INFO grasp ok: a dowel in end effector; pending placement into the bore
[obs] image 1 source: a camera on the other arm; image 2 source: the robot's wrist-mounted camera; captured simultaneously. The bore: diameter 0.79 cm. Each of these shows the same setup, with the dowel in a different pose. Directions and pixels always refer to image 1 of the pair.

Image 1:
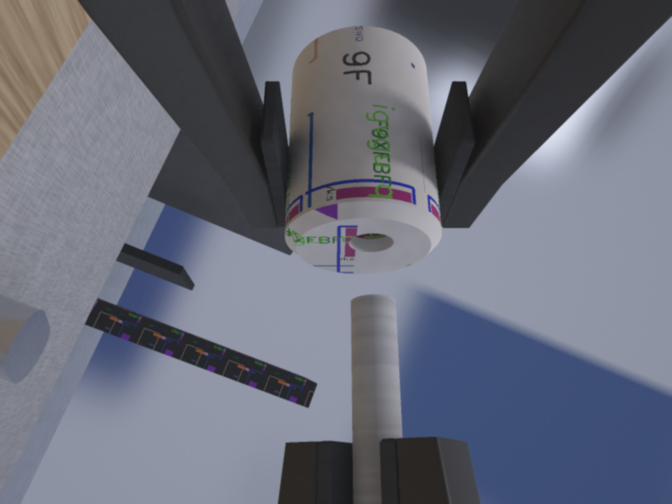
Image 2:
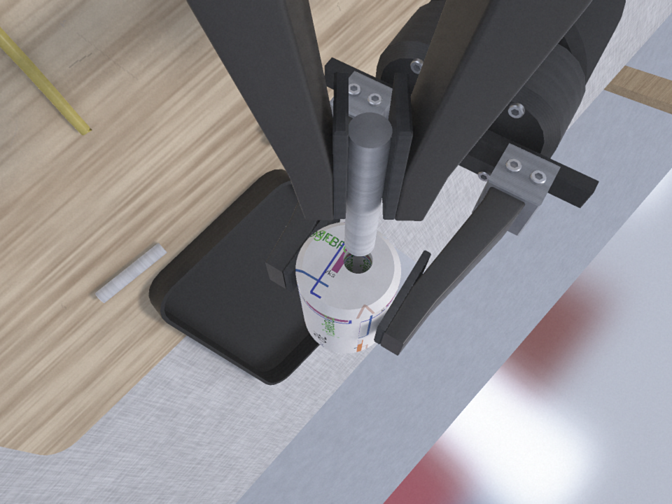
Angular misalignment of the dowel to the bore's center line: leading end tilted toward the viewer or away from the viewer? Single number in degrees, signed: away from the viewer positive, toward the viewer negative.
0.0
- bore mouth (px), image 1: (371, 243)

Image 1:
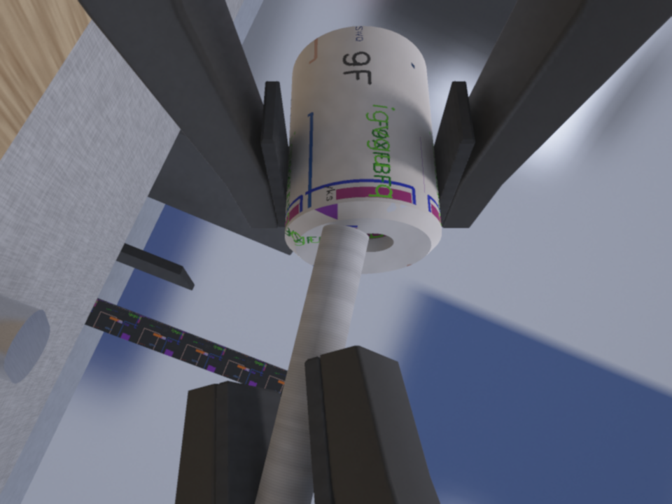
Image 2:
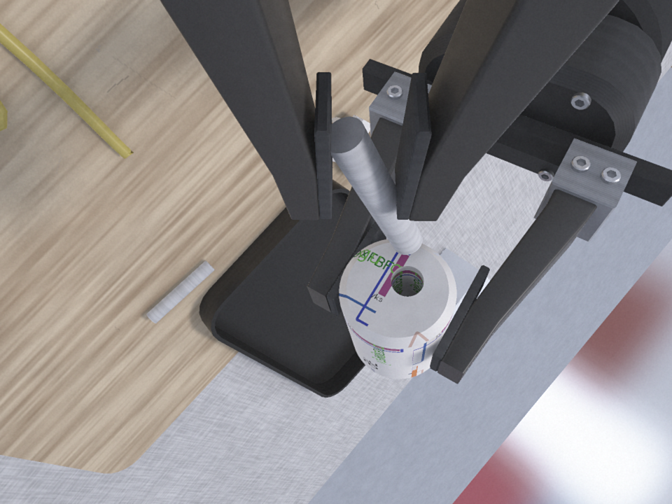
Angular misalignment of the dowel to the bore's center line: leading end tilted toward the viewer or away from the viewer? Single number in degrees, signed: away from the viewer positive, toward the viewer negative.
-6.9
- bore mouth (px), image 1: (371, 243)

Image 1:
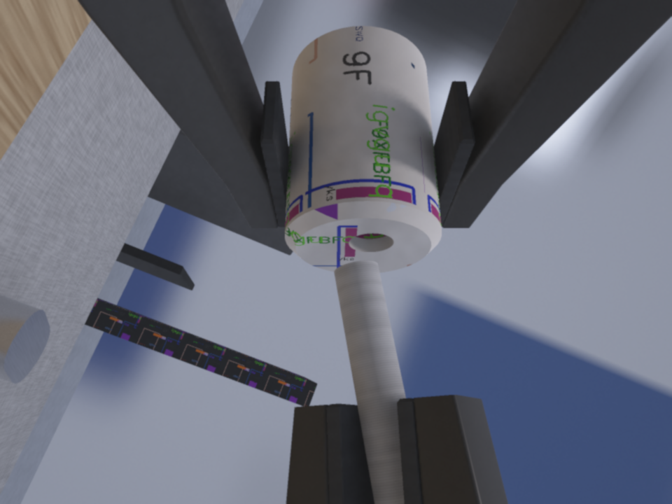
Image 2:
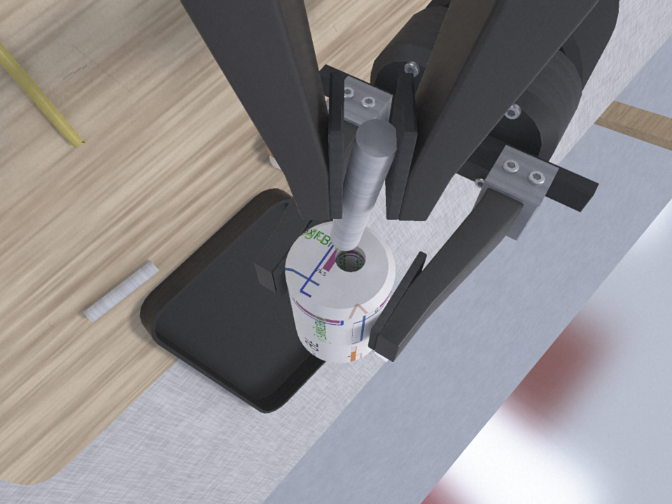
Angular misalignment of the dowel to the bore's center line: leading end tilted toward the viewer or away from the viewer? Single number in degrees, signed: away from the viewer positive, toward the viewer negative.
-3.9
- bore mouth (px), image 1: (371, 243)
